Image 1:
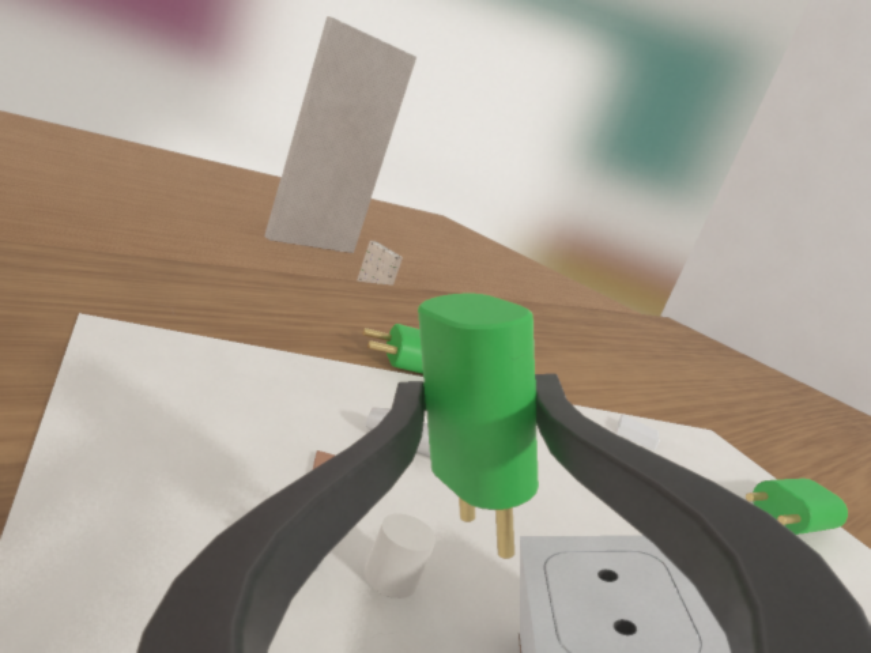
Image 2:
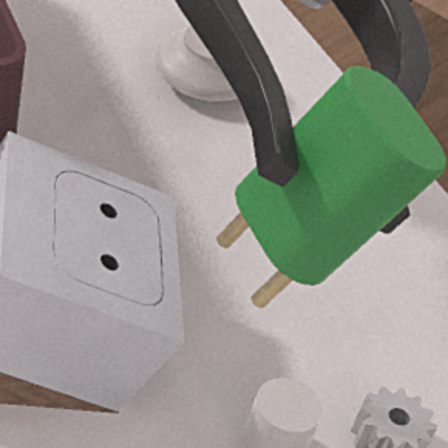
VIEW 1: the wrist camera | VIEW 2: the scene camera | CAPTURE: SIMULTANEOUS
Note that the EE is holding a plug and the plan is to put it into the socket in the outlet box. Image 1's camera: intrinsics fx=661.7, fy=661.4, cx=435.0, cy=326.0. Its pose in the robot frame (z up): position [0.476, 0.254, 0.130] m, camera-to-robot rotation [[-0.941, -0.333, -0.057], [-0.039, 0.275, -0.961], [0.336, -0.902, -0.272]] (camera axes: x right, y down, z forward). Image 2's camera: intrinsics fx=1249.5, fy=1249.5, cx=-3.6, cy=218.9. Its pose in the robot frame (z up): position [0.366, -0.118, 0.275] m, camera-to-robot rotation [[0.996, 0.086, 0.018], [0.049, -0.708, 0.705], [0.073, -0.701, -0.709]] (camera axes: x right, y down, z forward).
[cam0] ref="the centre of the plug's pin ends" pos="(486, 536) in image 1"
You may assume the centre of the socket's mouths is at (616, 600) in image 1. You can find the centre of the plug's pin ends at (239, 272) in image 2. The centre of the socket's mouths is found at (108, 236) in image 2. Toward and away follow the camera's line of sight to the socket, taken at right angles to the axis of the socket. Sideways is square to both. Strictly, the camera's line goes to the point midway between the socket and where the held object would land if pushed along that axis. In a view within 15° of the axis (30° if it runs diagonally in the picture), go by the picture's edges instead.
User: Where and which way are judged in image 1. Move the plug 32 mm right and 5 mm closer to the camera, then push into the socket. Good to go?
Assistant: No. Swing the plug's tail end 2 deg right, pivoting on its leading end. Turn it 29 deg clockwise, as seen from its tail end. Then make that move, and push it straight in.

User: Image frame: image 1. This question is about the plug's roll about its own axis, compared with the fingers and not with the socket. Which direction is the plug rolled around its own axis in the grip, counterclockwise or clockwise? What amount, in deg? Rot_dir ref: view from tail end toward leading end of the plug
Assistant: 29 deg counterclockwise
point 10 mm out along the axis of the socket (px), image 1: (617, 565)
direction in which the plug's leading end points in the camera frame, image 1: [0.07, 0.96, 0.27]
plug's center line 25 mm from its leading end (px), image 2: (299, 213)
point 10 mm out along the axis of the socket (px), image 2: (128, 212)
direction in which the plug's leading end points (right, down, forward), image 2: [-0.47, 0.61, 0.64]
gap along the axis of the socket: 12 mm
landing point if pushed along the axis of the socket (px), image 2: (213, 299)
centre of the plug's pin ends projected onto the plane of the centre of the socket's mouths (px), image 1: (486, 577)

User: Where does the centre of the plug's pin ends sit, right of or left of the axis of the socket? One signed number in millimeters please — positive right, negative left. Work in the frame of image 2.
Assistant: 32

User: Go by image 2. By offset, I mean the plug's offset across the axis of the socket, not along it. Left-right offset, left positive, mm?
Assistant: -32 mm
